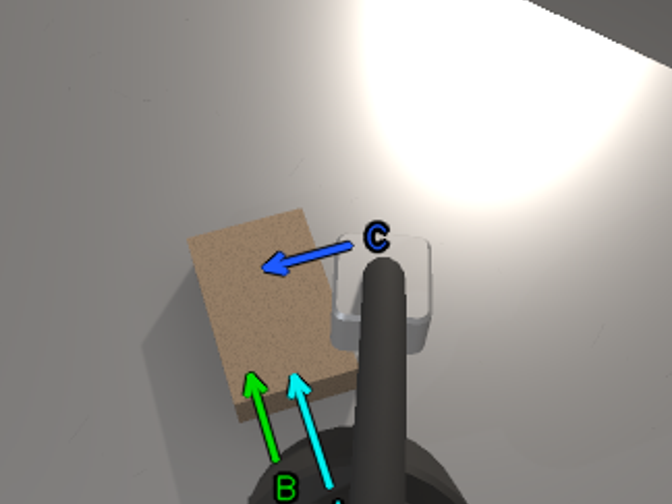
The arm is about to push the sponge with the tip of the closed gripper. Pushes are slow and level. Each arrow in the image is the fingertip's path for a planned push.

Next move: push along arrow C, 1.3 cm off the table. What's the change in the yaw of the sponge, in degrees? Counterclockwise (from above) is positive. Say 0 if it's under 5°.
32
